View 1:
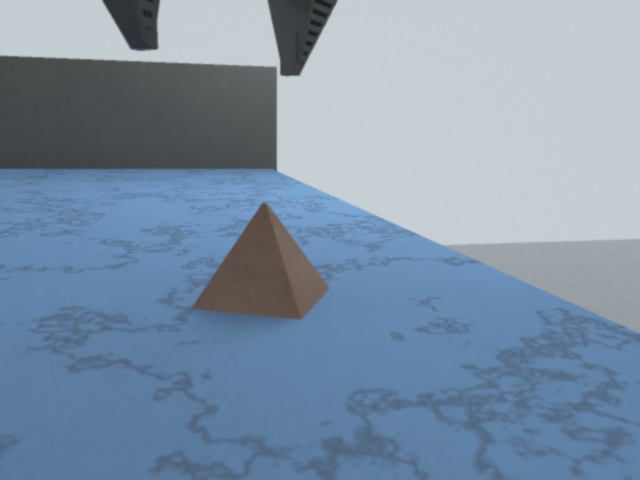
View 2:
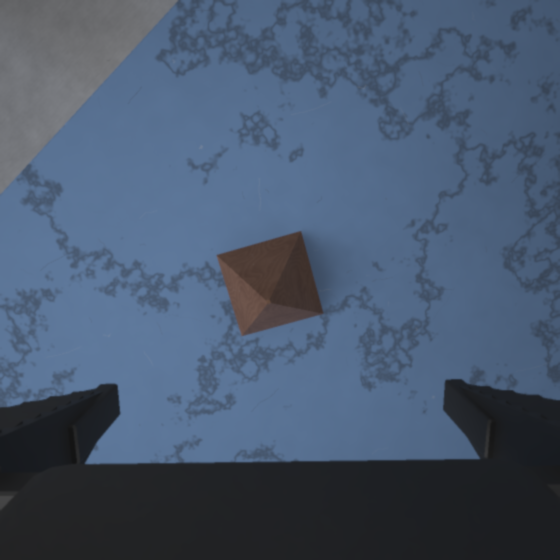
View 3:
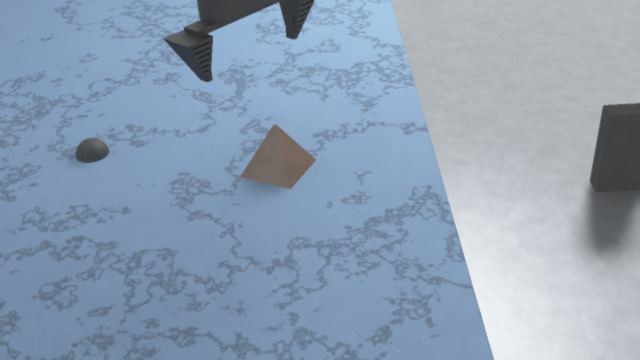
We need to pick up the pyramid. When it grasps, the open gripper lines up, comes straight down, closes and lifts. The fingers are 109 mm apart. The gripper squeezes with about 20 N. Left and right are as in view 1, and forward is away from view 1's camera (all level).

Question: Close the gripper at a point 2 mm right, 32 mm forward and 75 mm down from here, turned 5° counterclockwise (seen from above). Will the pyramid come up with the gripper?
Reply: No
